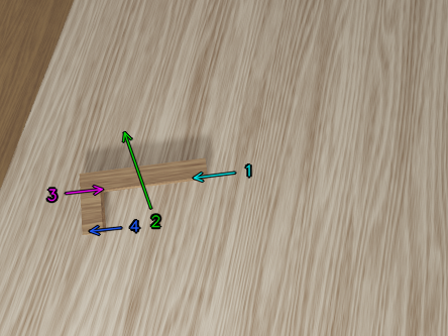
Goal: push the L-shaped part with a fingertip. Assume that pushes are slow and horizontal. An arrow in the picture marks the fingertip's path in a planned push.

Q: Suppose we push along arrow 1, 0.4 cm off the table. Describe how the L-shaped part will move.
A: It slides along with almost no turn.
